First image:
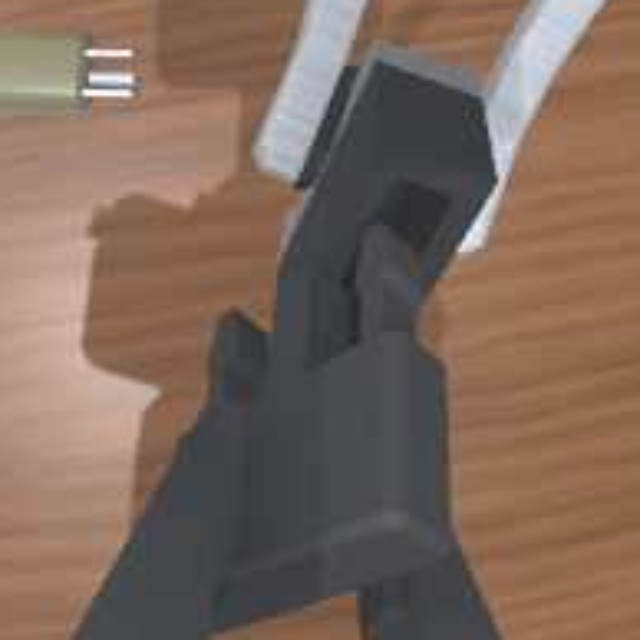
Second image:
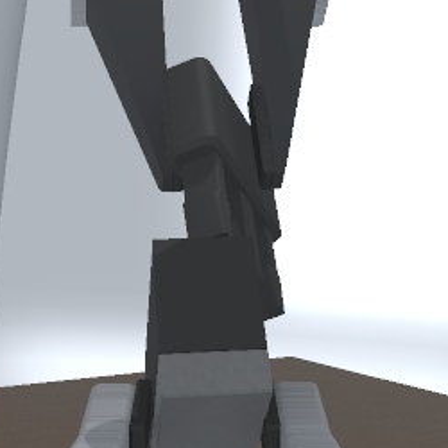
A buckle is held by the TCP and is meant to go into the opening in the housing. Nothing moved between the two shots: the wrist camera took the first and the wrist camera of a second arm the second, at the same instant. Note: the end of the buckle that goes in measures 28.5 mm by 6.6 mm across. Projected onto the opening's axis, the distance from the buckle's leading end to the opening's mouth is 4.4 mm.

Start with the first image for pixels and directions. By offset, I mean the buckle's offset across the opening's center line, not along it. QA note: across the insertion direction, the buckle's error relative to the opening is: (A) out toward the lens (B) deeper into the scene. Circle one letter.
A
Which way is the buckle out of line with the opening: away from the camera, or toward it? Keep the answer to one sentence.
It is out of line toward the camera.
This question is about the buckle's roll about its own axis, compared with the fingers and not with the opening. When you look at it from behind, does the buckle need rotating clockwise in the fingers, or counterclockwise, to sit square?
counterclockwise
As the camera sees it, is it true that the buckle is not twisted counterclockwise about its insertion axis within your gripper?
Yes
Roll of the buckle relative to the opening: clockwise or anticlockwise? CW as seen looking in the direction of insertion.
clockwise
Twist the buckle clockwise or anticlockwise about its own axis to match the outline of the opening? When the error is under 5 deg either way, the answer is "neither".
anticlockwise
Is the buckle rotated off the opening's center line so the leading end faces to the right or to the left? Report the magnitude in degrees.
right, 1 deg
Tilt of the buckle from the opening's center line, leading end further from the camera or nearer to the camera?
nearer
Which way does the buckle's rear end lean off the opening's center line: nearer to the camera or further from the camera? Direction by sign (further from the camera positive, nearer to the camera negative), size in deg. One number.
4
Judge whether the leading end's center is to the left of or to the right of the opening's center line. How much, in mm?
left, 7.4 mm
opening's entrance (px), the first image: [376, 276]
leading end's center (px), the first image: [313, 287]
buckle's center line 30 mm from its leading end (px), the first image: [295, 508]
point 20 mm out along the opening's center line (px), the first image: [377, 400]
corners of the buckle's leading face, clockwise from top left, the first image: [217, 317], [381, 220], [417, 255], [254, 345]
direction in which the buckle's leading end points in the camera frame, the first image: [0.07, -0.71, 0.70]
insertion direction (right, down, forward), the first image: [0.04, -0.66, 0.75]
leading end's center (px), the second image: [238, 281]
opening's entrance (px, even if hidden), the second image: [194, 304]
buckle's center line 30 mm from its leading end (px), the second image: [220, 147]
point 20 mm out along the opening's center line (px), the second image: [186, 201]
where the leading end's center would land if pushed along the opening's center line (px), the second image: [241, 305]
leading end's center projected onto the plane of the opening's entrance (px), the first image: [315, 262]
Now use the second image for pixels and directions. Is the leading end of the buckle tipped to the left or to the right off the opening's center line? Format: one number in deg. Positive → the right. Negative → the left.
1
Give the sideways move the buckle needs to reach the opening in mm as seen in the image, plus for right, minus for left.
-7.5 mm
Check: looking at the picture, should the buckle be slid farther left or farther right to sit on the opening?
Farther left
